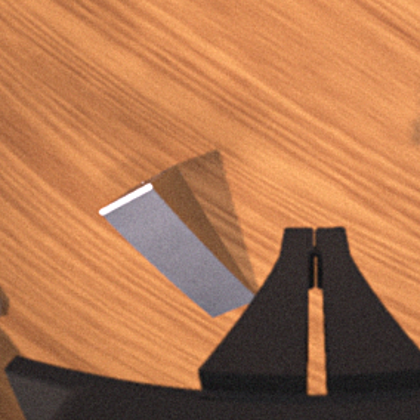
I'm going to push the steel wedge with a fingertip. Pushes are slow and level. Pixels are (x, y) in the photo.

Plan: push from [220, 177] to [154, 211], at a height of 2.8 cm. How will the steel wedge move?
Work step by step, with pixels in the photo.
In the photo, it goes mostly left.
The center of mass is at [175, 234]. Projected to the push's height, it's at [168, 244].
The push's line passes above the center of mass.
Pushing left, above the center of mass, turns it counterclockwise.
Answer: It slides, and turns counterclockwise by about 25° (seen from above).
